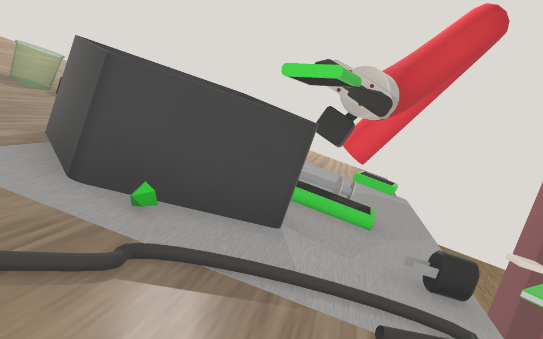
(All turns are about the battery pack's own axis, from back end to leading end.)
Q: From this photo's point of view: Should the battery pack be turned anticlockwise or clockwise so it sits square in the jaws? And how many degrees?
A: Clockwise, 29 degrees

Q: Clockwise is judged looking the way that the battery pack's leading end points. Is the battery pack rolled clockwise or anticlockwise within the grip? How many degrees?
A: Clockwise, 29 degrees

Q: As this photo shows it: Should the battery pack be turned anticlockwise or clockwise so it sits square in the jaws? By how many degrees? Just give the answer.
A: Clockwise, 29 degrees
